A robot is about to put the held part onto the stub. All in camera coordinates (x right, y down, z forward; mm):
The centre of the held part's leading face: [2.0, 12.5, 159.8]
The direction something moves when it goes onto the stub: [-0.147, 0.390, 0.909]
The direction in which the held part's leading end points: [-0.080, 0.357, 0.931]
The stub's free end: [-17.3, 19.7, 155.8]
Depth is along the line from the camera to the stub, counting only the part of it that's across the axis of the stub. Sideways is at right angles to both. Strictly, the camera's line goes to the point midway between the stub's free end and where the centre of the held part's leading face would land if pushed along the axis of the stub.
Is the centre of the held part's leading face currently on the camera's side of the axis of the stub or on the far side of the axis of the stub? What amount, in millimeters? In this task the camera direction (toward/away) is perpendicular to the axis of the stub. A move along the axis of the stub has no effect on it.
13.5 mm to the far side
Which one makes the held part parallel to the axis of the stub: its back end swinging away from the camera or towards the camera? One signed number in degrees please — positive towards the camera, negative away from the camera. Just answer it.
-3
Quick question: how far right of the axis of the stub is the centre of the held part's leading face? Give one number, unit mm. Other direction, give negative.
16.0
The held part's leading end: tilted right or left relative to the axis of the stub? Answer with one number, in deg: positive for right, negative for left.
3
